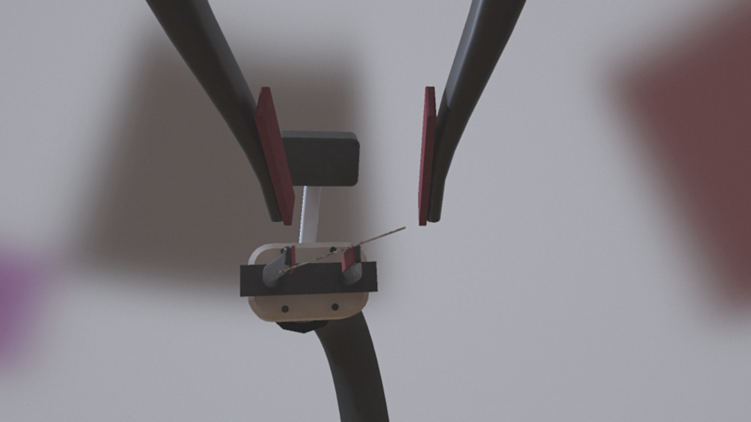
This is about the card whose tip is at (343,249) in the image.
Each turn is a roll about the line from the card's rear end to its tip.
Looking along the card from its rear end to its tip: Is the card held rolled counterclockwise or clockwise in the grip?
Clockwise
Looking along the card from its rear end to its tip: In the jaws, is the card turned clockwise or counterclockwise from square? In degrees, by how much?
Clockwise, 18°
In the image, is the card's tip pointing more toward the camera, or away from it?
Toward
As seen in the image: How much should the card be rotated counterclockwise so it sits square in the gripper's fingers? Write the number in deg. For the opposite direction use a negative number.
-18
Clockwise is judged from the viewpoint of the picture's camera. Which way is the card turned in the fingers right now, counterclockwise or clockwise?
Counterclockwise
